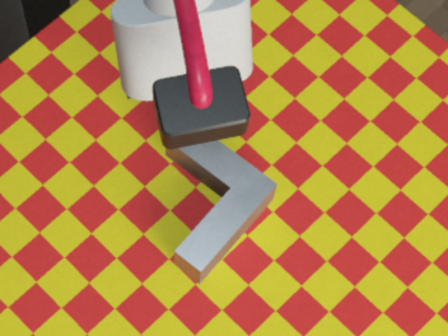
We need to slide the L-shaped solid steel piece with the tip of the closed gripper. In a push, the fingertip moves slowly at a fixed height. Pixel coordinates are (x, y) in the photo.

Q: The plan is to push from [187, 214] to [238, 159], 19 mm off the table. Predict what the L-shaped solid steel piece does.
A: It slides, and turns clockwise by about 25° (seen from above).
